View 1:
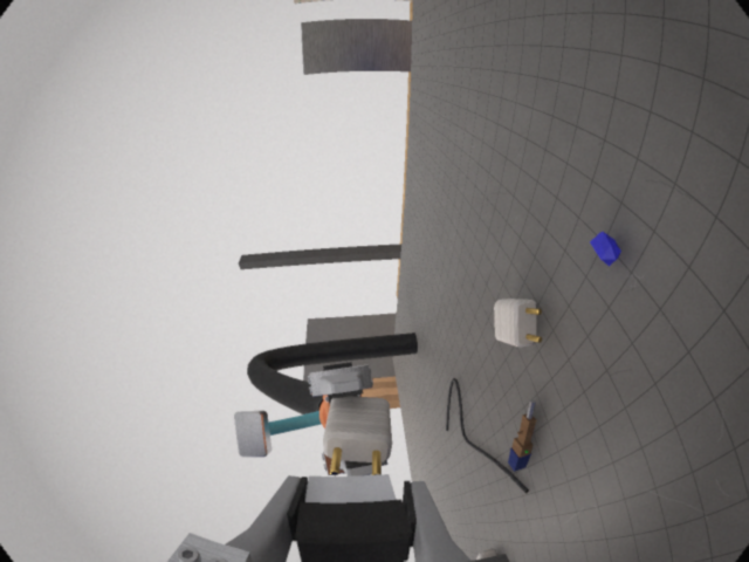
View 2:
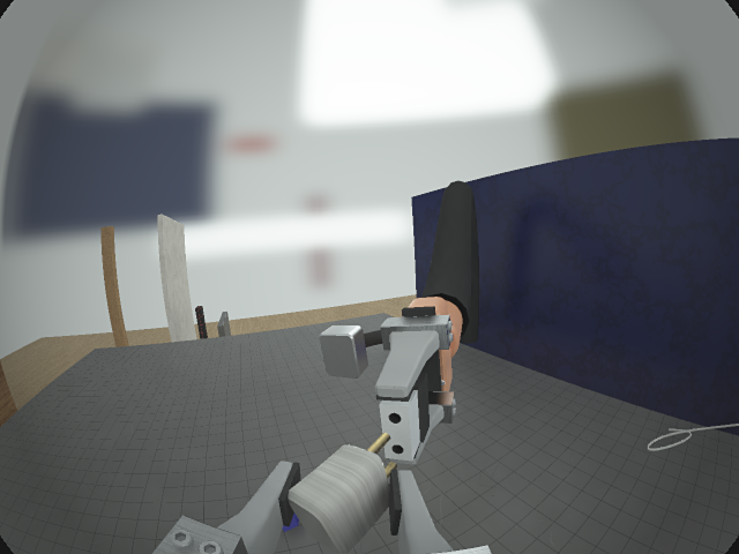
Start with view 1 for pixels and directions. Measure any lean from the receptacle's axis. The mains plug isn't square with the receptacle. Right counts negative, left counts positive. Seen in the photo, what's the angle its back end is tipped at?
-7.0°

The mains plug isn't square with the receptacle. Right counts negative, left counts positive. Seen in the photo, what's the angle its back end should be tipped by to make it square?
7.0°

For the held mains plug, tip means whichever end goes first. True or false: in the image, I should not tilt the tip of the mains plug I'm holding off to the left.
True

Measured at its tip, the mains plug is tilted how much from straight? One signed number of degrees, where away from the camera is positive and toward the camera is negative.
+14.0°

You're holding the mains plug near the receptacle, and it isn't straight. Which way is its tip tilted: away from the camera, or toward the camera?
away

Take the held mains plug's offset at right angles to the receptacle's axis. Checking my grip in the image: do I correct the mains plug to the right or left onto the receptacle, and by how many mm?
Left, 3 mm

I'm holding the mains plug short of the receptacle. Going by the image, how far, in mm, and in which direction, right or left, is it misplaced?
3 mm, right
